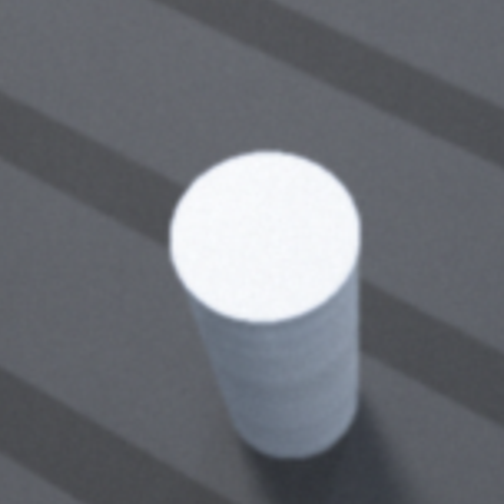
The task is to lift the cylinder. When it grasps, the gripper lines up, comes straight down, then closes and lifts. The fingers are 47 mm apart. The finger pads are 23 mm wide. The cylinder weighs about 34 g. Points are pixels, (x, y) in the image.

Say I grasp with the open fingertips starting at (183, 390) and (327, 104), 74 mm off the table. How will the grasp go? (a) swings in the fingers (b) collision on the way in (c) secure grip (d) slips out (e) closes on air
e
